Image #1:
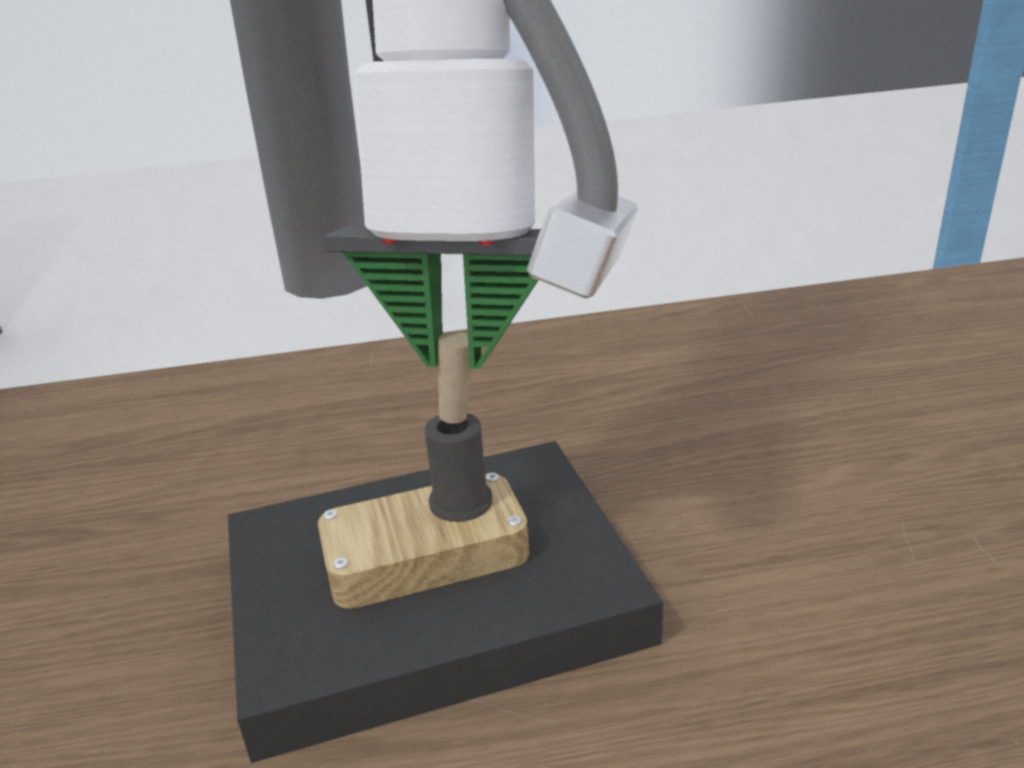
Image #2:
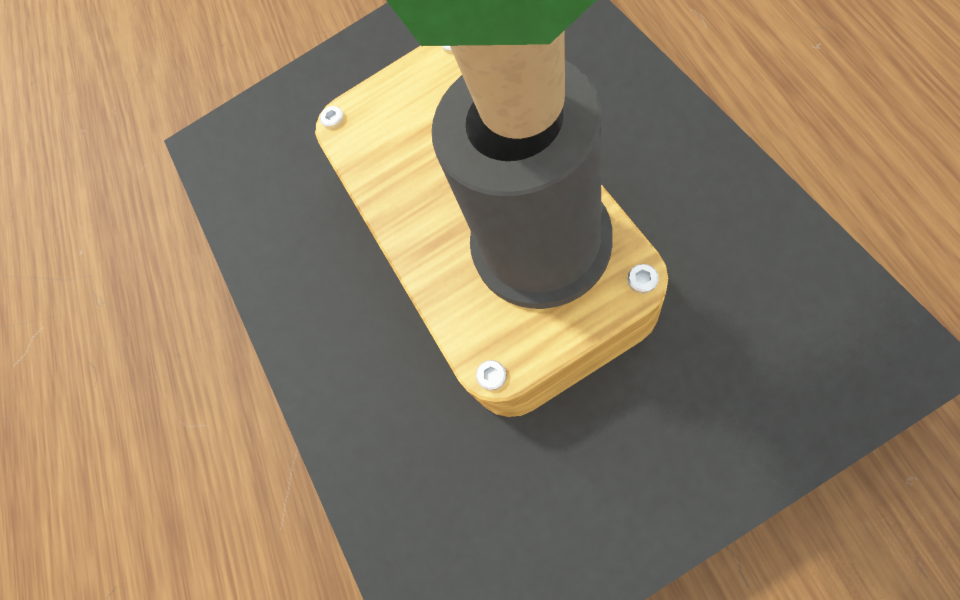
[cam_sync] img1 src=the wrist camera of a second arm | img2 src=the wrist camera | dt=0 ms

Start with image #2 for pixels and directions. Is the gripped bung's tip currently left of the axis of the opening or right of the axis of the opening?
Right
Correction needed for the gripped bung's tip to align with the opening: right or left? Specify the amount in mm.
1 mm left
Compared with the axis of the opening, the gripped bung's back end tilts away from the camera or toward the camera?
Toward
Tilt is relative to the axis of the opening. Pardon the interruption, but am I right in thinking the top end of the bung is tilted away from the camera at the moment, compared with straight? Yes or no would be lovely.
No
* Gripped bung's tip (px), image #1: [452, 415]
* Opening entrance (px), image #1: [452, 425]
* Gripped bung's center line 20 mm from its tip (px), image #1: [454, 371]
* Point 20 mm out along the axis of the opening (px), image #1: [447, 381]
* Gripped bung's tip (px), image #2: [520, 98]
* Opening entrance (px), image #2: [513, 118]
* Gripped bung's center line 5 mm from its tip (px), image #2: [515, 73]
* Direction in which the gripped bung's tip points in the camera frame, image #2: [0.18, 0.22, 0.96]
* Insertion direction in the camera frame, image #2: [0.19, 0.34, 0.92]
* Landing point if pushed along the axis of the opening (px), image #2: [524, 118]
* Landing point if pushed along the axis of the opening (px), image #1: [453, 424]
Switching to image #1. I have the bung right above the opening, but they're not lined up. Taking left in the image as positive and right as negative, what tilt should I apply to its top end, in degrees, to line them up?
7°
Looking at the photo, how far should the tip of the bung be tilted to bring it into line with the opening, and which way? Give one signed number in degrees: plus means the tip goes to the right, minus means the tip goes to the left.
7°
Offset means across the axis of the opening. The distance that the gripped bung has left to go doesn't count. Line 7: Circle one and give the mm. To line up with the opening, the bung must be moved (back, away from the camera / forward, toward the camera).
Forward, toward the camera, 1 mm
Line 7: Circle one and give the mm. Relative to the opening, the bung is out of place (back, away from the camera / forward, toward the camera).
Back, away from the camera, 1 mm
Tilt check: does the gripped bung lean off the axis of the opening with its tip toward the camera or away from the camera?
Away
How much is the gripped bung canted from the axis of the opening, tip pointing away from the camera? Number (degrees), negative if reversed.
2
